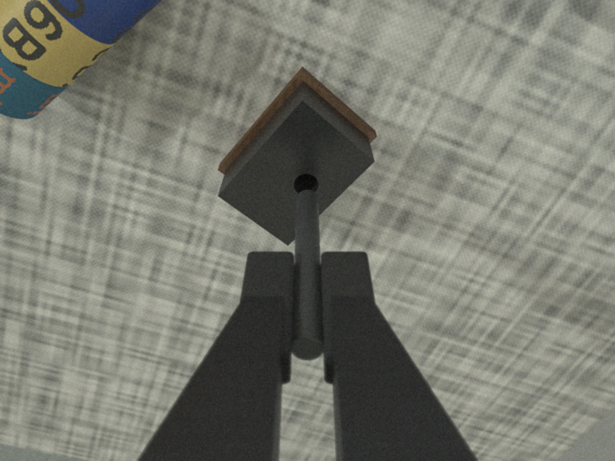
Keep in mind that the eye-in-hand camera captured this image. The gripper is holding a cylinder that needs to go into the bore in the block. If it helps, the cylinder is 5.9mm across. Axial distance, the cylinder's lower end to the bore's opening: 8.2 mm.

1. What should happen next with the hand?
It's lined up and straight, so guide it straight in.
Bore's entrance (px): [306, 185]
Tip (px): [307, 199]
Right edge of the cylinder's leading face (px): [318, 199]
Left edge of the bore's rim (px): [293, 184]
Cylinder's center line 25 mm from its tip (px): [307, 252]
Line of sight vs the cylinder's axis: 29°
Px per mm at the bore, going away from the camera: 3.2
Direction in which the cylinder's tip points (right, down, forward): [0.00, -0.54, 0.84]
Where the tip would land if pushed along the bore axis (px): [307, 185]
